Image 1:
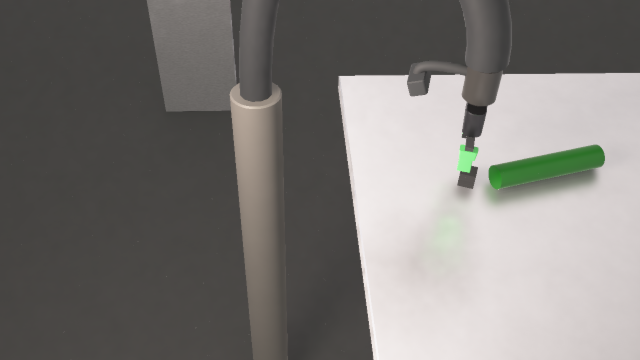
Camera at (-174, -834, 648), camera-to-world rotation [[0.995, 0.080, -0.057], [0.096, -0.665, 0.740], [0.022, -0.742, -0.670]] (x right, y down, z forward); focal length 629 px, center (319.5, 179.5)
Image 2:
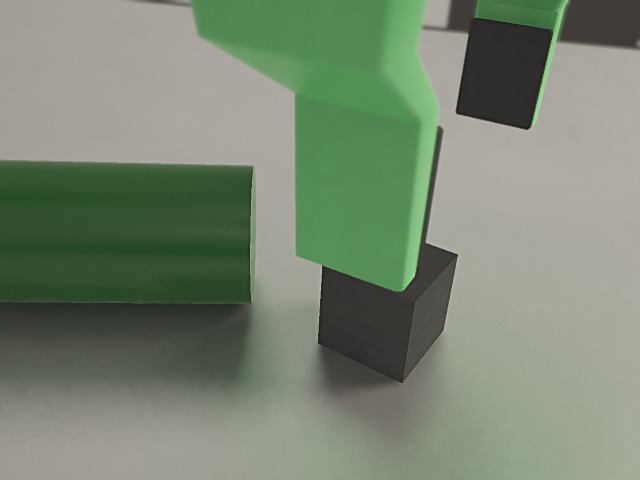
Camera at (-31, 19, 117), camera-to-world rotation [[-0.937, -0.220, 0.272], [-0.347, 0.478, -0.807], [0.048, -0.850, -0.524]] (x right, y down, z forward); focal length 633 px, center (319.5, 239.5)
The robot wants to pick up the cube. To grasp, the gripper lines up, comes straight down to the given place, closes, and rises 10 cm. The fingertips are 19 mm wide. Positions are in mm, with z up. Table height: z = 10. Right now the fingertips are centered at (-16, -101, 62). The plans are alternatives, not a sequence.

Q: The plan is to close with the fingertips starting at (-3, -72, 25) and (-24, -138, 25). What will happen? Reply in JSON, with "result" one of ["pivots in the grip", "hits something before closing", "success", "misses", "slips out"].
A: {"result": "success"}

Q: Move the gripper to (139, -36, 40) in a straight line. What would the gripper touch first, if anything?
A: The rod

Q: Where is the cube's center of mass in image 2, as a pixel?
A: (386, 299)

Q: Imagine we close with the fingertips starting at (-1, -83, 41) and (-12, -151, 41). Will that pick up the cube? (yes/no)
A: no

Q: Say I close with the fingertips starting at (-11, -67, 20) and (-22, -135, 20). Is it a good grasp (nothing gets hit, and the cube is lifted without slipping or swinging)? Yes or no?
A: Yes

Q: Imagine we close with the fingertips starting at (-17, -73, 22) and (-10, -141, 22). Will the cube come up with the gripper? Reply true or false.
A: true

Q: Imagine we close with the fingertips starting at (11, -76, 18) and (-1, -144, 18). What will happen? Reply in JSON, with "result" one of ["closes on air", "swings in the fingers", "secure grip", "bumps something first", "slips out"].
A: {"result": "secure grip"}

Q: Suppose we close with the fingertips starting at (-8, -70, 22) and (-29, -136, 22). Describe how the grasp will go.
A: It's held firmly, and lifts cleanly.

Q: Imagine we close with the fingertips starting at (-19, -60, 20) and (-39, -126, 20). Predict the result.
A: The fingers miss it, and close on air.
